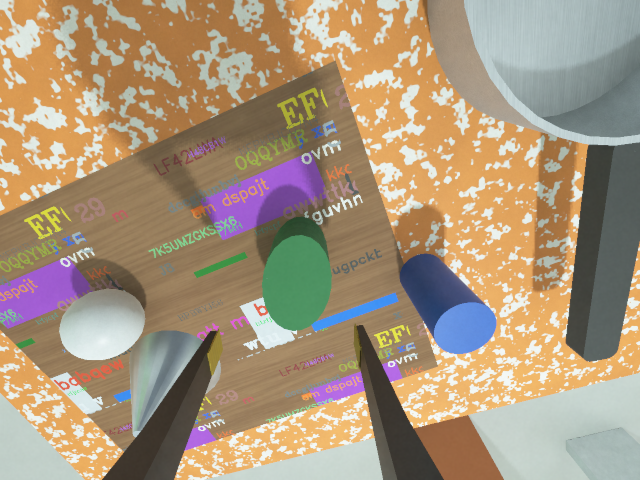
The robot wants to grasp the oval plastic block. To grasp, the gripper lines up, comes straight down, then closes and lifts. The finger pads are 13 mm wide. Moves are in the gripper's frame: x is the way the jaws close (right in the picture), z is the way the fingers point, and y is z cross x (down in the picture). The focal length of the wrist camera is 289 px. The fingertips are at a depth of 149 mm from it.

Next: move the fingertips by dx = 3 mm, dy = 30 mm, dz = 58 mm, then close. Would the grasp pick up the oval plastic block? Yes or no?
No

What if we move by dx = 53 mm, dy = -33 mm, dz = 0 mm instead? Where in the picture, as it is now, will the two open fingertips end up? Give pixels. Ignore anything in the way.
(323, 277) and (464, 273)

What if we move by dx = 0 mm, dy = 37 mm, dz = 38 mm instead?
(245, 345) and (344, 341)

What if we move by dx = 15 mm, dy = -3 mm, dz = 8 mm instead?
(253, 323) and (379, 318)

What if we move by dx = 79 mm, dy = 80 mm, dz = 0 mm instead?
(367, 438) and (475, 433)
